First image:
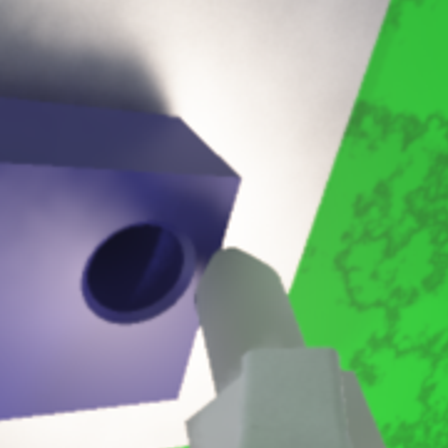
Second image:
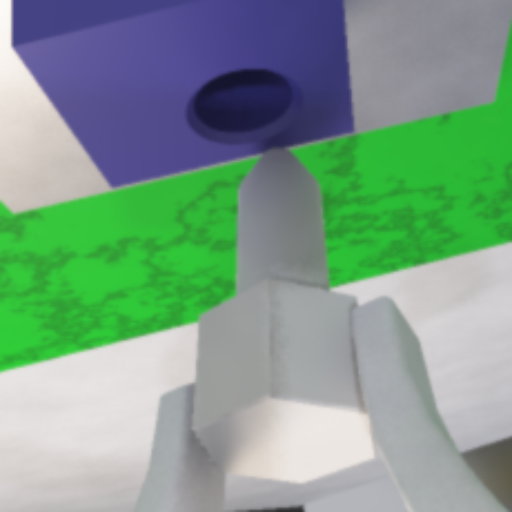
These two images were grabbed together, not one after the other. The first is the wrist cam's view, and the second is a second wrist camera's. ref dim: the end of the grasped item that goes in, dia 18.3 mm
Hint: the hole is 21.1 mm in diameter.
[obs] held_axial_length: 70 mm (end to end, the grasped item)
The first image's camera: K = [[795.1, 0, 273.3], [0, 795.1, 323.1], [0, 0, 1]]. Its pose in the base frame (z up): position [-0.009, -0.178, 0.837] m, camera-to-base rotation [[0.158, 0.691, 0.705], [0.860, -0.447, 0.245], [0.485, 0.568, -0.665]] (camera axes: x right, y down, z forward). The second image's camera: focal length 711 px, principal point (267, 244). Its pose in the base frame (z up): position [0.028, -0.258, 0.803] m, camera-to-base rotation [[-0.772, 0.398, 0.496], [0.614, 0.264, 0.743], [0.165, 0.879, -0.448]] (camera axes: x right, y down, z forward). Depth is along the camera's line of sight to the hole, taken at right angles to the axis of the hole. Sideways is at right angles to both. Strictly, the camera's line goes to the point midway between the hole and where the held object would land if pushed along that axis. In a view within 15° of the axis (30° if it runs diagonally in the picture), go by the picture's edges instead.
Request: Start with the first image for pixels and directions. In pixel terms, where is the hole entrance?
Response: (140, 274)
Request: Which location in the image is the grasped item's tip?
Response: (229, 262)
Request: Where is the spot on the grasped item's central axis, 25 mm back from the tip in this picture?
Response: (252, 340)
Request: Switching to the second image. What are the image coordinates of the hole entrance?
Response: (244, 109)
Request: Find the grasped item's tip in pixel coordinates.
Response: (278, 161)
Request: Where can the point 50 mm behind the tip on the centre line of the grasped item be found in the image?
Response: (284, 343)
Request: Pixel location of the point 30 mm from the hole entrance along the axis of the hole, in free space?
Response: (268, 234)
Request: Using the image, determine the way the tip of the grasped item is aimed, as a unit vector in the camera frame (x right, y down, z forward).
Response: [-0.01, -0.75, 0.66]
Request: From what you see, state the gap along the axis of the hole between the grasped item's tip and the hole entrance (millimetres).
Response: 2.3 mm
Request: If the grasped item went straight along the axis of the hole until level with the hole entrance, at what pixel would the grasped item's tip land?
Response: (276, 153)
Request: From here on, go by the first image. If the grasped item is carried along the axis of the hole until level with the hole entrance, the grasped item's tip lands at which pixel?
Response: (224, 257)
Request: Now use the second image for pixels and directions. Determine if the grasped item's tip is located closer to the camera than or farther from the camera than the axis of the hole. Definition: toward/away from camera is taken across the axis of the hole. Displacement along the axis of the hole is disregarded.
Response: Farther
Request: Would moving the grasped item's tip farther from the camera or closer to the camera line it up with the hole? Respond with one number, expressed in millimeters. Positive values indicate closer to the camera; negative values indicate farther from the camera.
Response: 18.6
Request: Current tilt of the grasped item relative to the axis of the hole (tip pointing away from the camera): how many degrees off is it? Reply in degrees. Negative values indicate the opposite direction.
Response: 15
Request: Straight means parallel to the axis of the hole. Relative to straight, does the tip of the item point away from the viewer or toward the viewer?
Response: away
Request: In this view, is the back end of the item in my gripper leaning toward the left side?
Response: Yes
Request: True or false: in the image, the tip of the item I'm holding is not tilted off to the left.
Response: True
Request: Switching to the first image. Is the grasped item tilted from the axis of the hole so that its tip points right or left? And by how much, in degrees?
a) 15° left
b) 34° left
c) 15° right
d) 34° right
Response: c
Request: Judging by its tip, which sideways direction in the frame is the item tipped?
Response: Right
